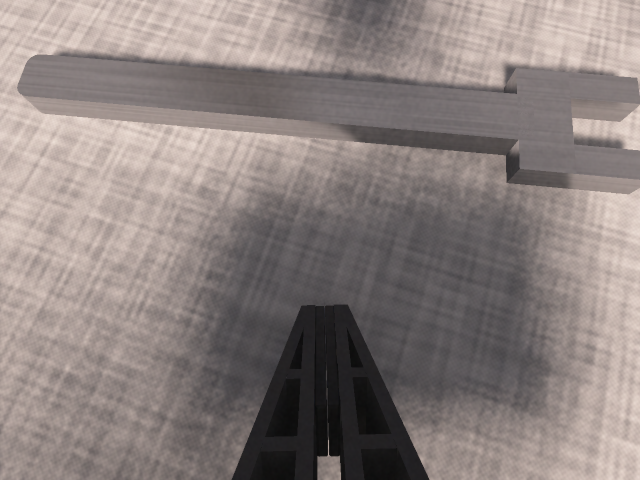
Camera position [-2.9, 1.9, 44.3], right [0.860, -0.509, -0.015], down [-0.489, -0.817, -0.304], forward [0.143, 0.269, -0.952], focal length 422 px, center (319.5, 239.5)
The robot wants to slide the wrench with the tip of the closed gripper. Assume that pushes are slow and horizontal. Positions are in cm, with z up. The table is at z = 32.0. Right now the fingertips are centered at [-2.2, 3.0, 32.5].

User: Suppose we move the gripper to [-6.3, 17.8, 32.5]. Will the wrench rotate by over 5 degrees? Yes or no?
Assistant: Yes

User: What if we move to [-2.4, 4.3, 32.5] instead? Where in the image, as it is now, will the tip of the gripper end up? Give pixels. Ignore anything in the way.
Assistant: [297, 286]

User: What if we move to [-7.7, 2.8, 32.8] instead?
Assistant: [141, 445]

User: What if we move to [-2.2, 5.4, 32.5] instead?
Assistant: [282, 254]
